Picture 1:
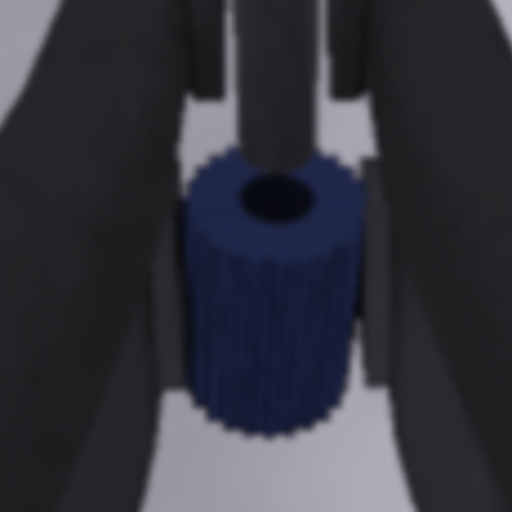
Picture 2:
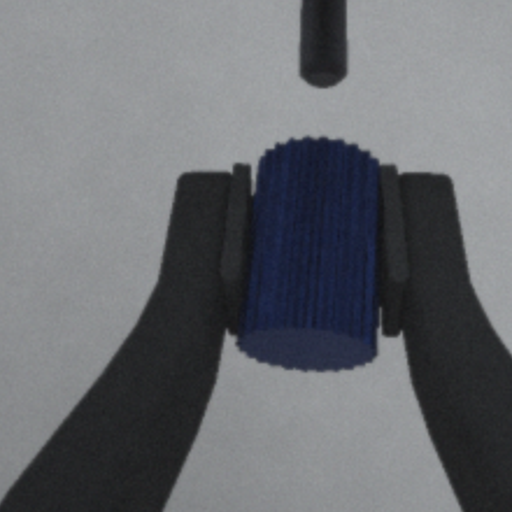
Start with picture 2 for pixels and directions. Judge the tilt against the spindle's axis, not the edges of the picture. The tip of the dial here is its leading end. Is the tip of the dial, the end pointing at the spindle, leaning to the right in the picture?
Yes
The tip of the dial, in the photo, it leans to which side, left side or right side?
right
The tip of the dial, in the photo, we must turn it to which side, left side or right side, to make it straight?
left
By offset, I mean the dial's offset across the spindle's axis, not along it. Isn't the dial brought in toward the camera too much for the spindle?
No
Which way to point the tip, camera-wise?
Toward the camera.
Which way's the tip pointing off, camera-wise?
Away from the camera.
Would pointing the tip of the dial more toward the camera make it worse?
No
